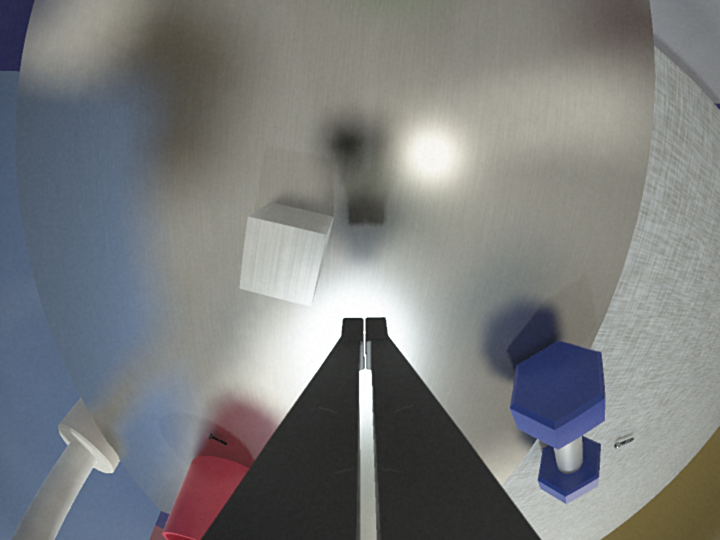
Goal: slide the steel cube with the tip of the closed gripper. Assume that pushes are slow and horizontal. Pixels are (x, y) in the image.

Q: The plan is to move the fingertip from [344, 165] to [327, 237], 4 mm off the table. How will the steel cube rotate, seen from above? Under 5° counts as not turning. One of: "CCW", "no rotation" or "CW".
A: CW
